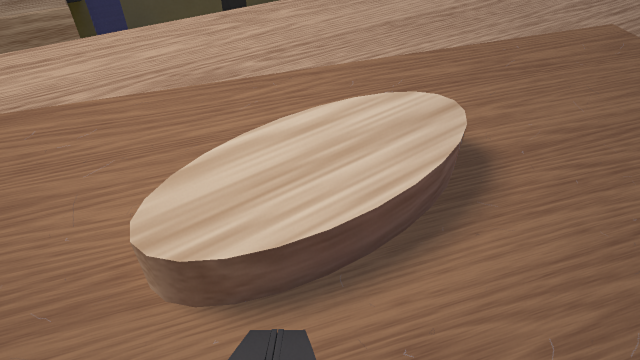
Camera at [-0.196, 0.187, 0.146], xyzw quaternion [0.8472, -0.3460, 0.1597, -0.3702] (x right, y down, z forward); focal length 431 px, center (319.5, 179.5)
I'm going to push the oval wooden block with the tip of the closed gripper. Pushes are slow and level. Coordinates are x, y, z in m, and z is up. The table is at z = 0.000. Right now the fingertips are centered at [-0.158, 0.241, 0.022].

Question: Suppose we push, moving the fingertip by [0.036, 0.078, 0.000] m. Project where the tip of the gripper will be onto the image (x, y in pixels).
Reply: [224, 164]

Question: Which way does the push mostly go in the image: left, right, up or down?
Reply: up

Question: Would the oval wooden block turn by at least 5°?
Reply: Yes.
